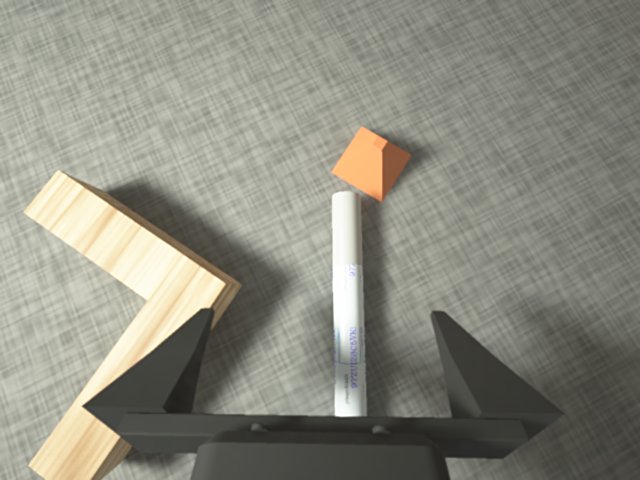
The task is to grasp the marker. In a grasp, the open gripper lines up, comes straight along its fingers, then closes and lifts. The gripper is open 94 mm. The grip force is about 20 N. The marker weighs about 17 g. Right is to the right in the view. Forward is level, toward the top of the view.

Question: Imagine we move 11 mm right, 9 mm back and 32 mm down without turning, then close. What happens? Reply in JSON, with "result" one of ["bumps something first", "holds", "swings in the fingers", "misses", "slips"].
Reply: {"result": "holds"}
